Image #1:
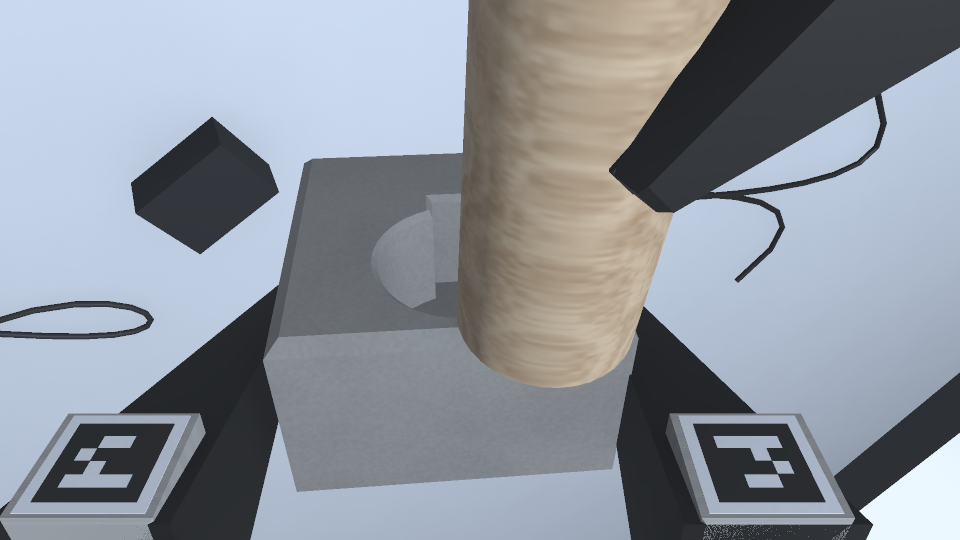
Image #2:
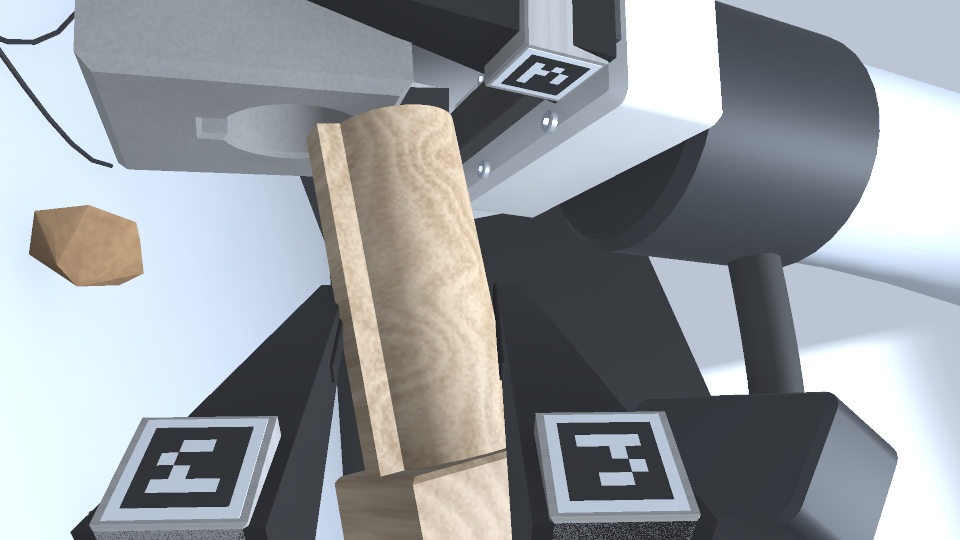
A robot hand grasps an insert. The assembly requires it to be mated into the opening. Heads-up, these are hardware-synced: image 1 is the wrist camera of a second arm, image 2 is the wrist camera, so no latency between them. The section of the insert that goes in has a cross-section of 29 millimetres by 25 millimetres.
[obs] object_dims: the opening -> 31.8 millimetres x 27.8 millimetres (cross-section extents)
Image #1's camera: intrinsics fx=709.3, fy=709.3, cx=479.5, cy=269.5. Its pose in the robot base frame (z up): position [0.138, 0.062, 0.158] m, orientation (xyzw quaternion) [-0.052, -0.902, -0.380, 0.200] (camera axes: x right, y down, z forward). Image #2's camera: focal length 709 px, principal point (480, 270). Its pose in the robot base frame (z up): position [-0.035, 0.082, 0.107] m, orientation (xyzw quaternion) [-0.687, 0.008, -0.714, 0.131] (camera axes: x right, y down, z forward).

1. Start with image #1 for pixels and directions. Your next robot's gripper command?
Tilt the insert's tail end 3° to the left and 7° away from the viewer, pivoting on its tip. Twist it 11° anticlockwise, as seen from its tail end. Shift the insert 12.5 mm to the left and 16.0 mm away from the viewer. Then guide it straight in.
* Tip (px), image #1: (545, 314)
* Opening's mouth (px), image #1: (463, 256)
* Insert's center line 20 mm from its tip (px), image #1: (564, 205)
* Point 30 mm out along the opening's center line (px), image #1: (462, 78)
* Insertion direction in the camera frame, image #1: [-0.01, 0.78, 0.62]
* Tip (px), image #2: (391, 131)
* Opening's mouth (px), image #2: (295, 133)
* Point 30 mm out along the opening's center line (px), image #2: (299, 278)
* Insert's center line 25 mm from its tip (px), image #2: (415, 252)
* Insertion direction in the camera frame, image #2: [-0.07, -0.98, 0.18]
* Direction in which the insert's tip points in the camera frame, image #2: [-0.21, -0.97, 0.16]
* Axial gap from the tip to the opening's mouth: 2.4 mm
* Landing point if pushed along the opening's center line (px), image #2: (390, 120)
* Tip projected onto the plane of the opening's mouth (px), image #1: (544, 326)
